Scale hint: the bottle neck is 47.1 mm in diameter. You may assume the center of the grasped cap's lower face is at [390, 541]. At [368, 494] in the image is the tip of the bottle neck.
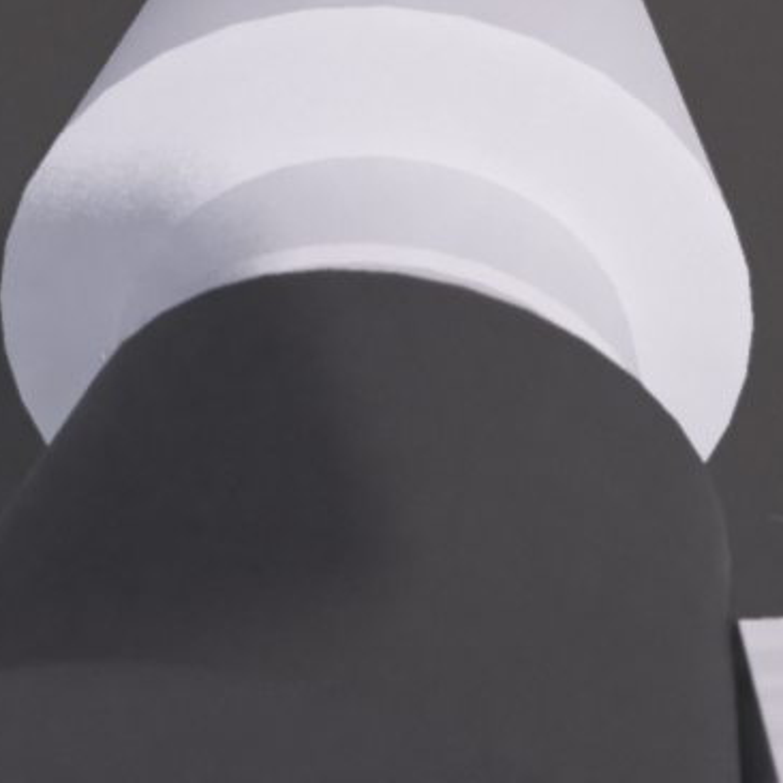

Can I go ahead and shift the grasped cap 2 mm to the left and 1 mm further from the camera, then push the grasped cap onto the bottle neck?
No. Swing the grasped cap's back end 9 deg to the right, pivoting on its leading end. Then make that move, and push it straight on.
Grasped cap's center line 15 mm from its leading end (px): [342, 713]
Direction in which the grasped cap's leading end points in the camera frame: [0.15, -0.55, 0.82]
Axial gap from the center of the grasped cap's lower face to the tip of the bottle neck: 6 mm
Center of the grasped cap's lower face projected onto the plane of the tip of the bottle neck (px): [393, 484]
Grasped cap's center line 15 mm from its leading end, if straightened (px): [379, 715]
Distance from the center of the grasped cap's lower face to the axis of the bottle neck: 2 mm
